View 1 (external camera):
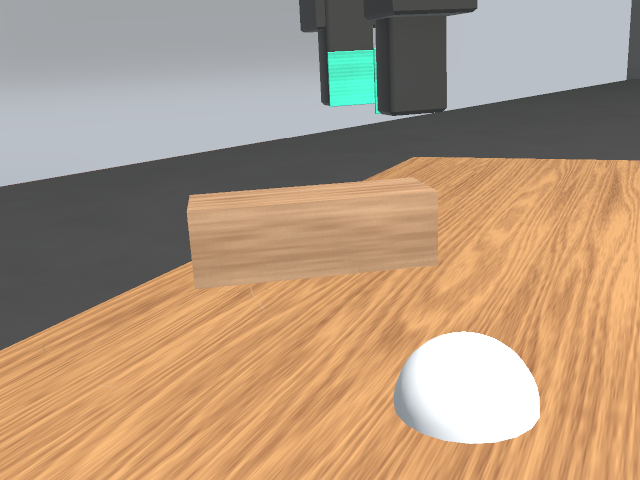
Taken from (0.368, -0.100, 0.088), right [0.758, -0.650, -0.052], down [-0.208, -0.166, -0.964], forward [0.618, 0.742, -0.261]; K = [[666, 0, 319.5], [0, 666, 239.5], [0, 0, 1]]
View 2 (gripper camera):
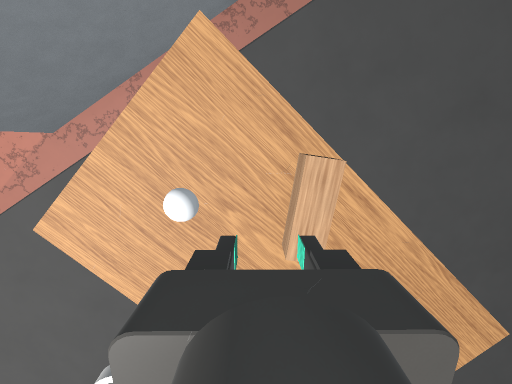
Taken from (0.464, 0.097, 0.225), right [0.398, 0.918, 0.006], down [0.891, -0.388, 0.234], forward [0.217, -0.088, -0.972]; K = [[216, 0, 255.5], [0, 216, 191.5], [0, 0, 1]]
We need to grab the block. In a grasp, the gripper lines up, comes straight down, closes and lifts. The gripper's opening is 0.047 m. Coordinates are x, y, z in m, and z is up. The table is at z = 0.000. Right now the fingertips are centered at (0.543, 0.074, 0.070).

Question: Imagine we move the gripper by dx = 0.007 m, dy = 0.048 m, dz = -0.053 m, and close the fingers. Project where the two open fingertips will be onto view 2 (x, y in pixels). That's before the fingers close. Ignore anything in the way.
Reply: (287, 210) and (334, 209)

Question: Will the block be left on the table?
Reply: No

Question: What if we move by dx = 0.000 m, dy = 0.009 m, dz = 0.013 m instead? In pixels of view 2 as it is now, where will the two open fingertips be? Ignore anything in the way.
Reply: (247, 250) and (312, 250)

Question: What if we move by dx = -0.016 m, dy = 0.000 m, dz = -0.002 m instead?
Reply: (229, 228) and (289, 228)
